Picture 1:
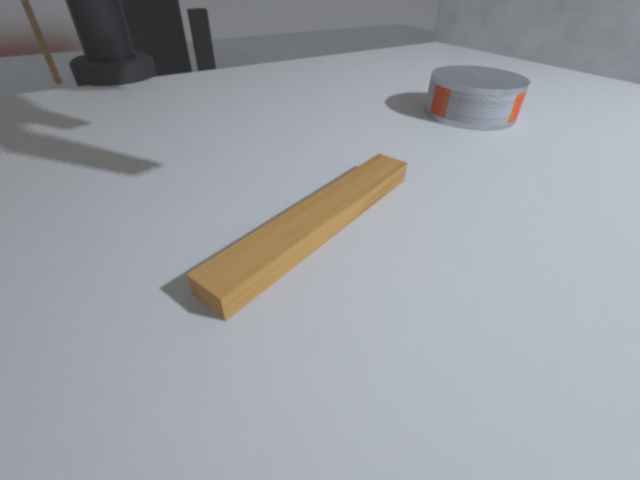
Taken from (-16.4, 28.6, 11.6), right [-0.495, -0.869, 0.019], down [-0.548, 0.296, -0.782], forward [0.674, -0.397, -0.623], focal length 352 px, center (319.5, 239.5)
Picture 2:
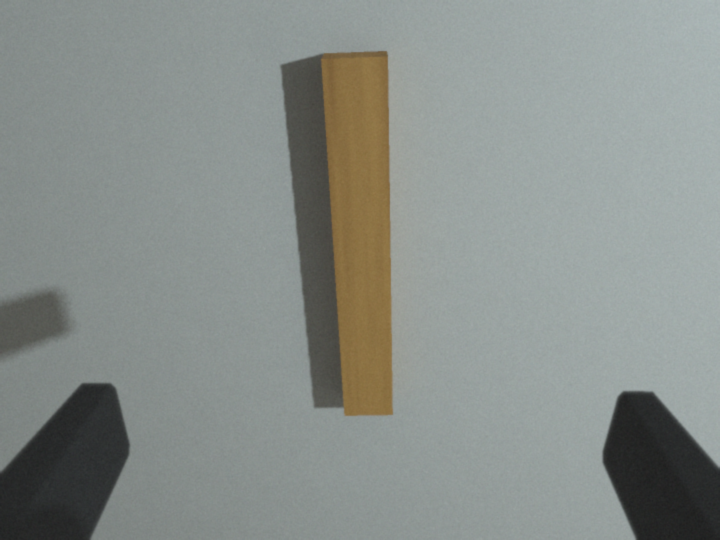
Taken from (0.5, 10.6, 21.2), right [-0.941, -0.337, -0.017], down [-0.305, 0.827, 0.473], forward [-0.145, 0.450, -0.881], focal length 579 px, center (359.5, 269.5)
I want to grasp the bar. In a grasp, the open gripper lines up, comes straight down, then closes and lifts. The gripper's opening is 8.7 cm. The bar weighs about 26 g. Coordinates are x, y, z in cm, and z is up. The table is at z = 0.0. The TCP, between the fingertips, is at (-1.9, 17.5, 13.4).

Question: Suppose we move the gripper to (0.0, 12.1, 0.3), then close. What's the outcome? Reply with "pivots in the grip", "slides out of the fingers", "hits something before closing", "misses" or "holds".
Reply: misses
